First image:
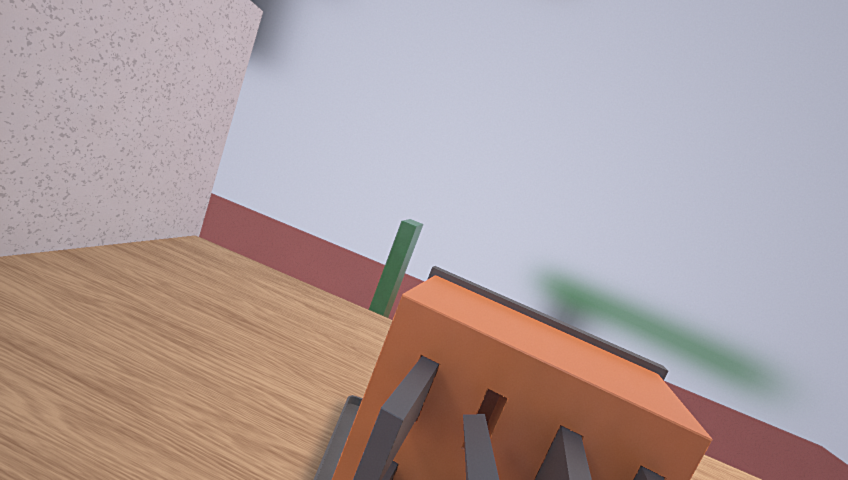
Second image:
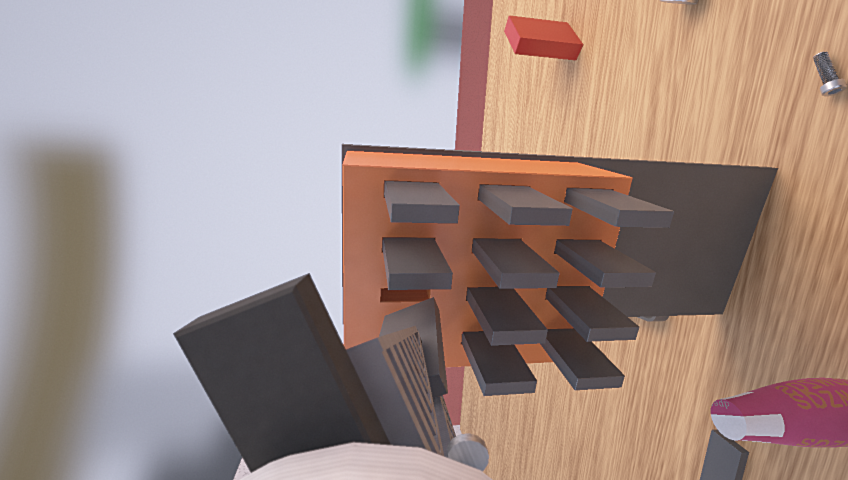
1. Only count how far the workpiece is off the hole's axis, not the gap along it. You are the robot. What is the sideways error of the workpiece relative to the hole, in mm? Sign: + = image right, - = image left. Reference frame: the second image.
+0.8 mm

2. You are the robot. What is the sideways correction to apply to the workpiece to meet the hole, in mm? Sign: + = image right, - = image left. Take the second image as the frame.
-0.8 mm

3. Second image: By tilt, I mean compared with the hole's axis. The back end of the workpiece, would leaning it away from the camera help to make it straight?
Yes

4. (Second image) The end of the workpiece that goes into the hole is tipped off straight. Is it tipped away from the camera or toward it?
away

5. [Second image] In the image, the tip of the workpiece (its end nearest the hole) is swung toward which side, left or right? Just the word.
right

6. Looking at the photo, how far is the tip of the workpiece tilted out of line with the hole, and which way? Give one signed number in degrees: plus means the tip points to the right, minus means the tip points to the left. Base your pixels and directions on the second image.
7°

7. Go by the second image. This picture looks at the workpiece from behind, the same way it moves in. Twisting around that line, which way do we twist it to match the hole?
Clockwise.

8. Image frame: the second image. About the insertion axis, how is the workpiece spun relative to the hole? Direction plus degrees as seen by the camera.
CCW 25°

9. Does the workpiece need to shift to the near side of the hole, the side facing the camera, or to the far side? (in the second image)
near

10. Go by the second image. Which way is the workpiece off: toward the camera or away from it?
Away from the camera, 0.7 mm.
